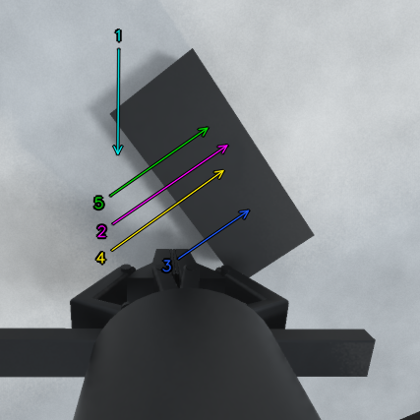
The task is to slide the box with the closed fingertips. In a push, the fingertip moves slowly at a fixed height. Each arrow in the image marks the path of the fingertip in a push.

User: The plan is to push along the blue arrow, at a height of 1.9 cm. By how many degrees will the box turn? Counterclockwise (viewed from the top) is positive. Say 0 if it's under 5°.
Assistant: 38

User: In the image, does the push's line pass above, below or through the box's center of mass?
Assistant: Below it

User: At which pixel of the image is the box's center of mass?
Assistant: (212, 173)

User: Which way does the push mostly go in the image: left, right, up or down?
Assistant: right

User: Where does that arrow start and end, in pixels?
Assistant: From (178, 258) to (248, 210)
